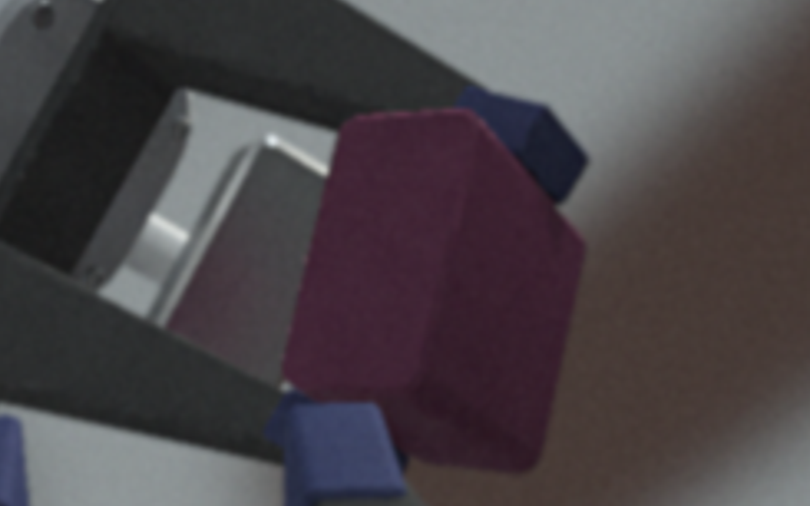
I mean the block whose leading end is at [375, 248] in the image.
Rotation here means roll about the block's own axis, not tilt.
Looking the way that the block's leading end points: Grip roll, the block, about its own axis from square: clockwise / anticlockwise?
Clockwise
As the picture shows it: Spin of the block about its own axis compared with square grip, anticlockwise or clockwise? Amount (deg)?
19° anticlockwise
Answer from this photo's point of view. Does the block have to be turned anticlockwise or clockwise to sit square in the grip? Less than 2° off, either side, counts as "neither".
Clockwise
